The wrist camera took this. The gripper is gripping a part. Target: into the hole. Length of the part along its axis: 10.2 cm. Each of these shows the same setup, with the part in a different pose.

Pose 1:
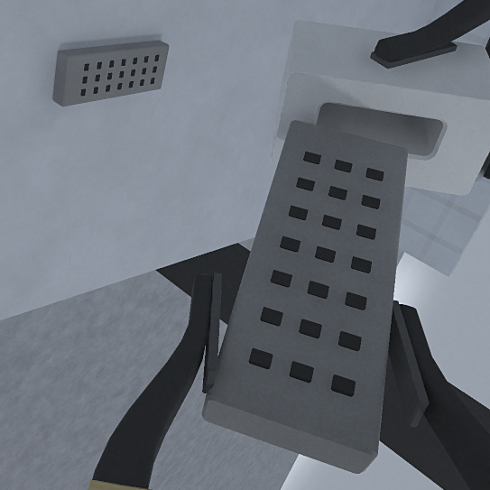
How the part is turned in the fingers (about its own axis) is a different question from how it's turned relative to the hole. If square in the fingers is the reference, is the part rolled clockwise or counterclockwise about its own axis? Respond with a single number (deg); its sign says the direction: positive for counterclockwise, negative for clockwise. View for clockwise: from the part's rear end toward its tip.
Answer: +1
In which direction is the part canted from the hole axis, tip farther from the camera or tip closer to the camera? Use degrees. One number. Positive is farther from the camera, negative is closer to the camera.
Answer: -5
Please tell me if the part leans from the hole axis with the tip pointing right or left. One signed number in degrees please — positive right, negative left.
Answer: +9
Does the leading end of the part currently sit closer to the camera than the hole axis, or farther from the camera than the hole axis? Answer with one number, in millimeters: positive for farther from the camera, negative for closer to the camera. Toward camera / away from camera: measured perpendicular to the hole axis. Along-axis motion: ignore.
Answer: +1.6
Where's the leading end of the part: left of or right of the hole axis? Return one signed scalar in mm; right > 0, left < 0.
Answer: -10.6
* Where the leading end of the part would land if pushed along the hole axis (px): (344,138)
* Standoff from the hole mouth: 5.2 mm

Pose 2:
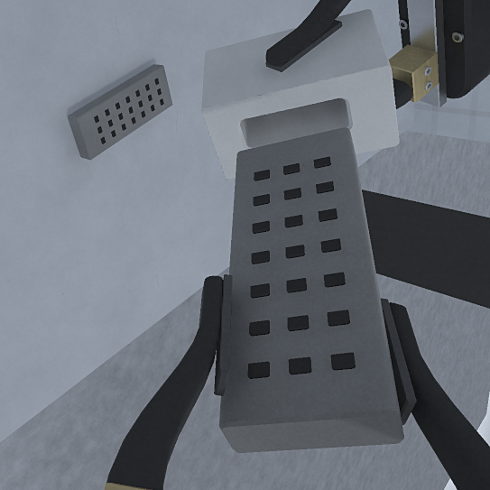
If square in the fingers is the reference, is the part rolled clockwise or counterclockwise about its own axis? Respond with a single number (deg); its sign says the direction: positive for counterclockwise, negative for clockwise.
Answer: +26
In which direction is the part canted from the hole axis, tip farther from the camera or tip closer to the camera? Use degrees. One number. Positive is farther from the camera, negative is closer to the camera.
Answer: +4
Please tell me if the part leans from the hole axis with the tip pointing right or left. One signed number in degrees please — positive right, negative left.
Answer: +2
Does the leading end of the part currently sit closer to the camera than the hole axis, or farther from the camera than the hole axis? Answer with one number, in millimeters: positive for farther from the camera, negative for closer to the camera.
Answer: -7.1
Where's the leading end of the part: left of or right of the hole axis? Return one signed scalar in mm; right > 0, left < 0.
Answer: -0.8
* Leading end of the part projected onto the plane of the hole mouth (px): (290,110)
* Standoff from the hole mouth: 24.4 mm

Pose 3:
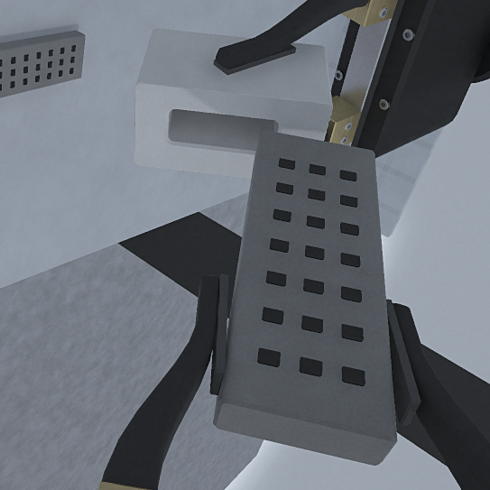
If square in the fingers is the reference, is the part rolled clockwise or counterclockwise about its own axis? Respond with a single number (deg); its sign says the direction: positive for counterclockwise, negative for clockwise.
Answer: 0
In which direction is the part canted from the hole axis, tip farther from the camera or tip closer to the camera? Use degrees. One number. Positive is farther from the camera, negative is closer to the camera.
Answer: +1
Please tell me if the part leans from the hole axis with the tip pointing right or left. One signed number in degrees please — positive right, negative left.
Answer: +4
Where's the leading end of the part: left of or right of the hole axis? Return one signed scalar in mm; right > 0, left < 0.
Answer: +31.7
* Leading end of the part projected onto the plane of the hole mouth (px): (311,133)
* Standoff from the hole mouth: 12.0 mm

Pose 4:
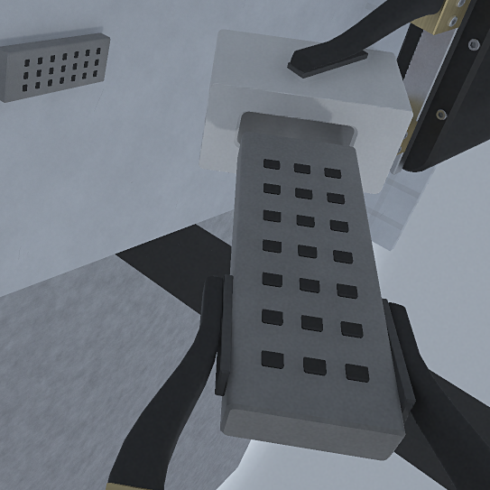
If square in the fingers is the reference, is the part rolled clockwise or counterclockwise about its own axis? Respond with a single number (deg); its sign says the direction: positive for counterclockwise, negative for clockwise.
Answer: 0
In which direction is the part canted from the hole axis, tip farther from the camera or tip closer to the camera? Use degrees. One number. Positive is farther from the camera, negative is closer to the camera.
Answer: 0
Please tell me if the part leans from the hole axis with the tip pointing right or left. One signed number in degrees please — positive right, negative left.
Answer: 0
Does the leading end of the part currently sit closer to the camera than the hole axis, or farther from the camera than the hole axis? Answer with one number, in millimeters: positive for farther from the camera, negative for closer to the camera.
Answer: 0.0
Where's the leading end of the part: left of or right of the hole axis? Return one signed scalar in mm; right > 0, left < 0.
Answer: 0.0
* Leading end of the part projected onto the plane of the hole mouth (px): (294,137)
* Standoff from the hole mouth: 9.4 mm

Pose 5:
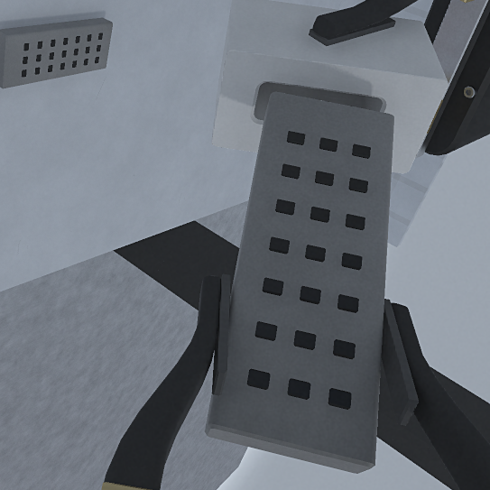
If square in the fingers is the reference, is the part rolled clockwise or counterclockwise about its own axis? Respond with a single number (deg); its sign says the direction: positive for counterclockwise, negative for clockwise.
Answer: +1
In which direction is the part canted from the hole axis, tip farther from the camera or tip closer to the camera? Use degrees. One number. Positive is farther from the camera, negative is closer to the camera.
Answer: -15
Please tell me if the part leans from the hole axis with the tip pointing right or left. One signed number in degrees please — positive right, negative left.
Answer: +10
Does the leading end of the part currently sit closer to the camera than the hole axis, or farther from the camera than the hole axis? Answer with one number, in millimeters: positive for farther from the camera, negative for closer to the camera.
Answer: -1.2
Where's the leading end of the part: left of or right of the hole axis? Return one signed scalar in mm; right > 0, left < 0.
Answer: +3.3
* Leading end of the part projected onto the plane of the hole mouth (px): (326,106)
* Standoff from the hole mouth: 4.7 mm

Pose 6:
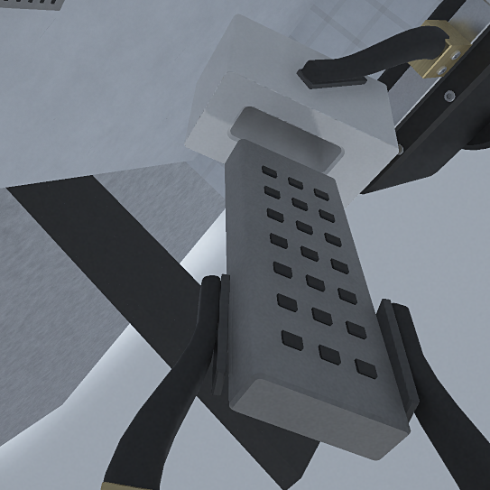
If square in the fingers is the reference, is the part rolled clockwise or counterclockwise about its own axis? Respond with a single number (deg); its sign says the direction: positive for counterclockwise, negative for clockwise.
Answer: -18
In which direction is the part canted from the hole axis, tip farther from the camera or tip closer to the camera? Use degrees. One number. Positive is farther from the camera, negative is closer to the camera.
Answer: +10
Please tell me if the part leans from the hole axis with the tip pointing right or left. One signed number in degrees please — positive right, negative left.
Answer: -6
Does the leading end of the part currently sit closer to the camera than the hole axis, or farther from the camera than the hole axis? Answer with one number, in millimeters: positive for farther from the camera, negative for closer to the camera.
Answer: +3.7
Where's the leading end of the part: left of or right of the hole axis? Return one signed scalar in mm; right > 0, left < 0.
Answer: -1.8
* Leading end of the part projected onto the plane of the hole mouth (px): (280,150)
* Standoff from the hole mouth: 12.1 mm

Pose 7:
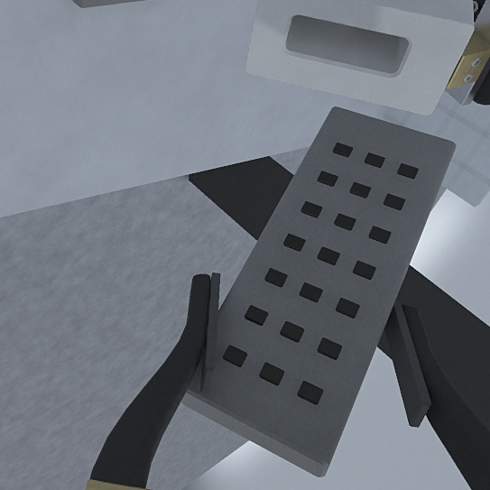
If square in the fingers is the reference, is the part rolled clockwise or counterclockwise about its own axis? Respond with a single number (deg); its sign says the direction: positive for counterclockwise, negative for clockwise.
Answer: +10
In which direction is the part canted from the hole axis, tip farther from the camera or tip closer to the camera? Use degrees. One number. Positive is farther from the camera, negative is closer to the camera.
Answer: -7
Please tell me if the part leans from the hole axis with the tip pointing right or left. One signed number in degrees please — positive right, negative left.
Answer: +14
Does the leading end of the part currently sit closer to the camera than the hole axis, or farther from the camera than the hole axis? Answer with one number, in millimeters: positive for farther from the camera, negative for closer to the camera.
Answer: +11.4
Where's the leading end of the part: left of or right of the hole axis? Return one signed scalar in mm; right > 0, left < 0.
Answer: +17.9
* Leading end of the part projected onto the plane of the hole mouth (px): (394,78)
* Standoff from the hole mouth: 31.1 mm

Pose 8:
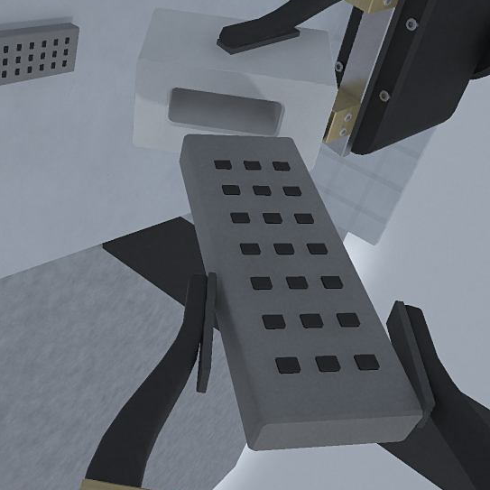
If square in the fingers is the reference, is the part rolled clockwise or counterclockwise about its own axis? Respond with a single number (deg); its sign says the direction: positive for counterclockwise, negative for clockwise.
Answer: -3
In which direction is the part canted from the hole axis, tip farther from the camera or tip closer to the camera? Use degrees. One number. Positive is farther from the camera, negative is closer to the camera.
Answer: -1
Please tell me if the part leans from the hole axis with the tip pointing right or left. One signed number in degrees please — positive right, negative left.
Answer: -15
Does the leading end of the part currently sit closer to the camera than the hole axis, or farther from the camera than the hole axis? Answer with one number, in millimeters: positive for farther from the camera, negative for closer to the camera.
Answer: +4.8
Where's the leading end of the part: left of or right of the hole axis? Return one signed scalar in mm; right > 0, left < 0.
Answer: +5.3
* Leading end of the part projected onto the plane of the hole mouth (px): (237,126)
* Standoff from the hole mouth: 14.5 mm
